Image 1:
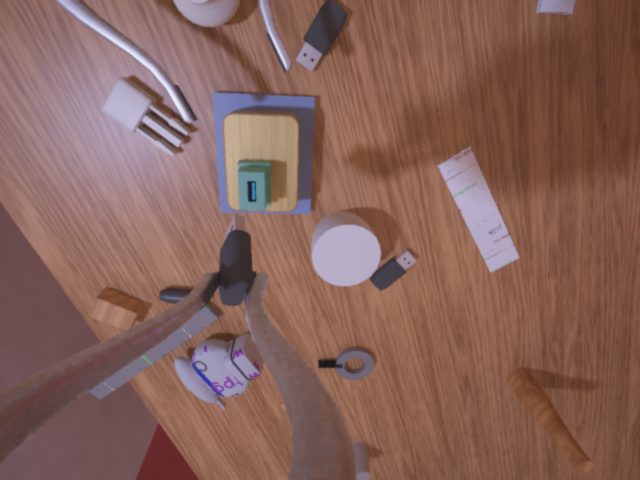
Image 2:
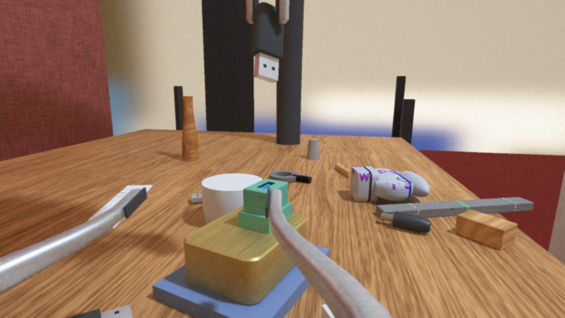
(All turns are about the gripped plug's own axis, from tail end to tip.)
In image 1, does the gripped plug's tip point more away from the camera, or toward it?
Away
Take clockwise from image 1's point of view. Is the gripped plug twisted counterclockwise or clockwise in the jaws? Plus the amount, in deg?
Clockwise, 29 degrees
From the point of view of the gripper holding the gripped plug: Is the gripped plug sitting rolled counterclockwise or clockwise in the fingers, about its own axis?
Clockwise
